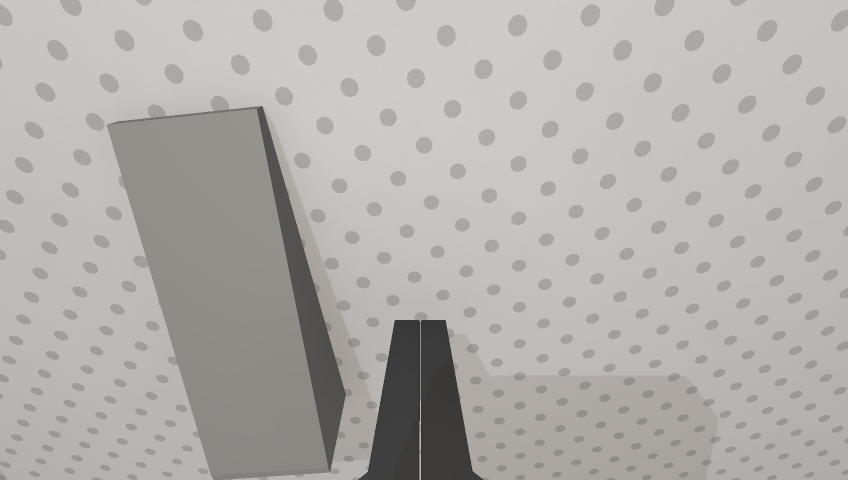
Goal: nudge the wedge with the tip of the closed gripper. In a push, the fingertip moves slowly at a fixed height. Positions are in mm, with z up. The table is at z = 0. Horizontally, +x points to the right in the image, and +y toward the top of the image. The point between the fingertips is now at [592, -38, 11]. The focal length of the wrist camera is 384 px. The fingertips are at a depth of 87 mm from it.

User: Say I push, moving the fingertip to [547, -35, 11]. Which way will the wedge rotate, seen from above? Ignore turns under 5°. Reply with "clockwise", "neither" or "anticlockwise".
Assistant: anticlockwise

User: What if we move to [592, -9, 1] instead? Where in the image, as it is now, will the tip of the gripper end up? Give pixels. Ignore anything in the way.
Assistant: [419, 200]
